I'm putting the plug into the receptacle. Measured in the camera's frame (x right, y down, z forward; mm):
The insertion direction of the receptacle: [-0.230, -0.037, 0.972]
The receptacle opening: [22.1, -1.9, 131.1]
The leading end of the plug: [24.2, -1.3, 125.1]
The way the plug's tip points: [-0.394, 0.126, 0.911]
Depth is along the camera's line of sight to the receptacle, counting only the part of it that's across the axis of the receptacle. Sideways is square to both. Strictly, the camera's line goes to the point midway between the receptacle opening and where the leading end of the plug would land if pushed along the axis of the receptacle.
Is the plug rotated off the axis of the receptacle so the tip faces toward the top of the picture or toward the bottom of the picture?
Down
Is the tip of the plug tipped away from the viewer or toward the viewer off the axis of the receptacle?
Toward
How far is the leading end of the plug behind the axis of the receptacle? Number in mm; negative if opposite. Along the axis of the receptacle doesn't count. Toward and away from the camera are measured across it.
0.7
